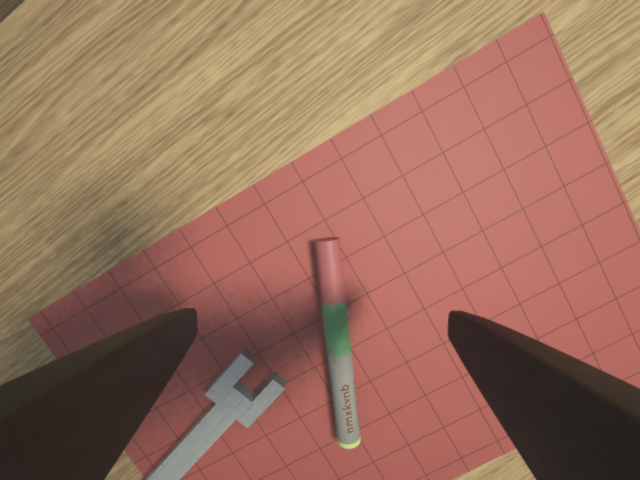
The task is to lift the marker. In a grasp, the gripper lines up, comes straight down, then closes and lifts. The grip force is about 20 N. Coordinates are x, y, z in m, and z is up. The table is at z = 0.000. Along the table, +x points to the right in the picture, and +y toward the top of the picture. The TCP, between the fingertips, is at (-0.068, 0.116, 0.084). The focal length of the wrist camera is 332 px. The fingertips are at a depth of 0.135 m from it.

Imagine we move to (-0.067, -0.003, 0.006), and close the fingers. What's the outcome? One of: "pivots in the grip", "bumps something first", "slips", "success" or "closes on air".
success

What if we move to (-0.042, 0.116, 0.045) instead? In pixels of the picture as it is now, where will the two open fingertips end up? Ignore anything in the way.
(275, 291) and (470, 293)

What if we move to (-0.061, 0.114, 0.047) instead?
(238, 295) and (434, 297)
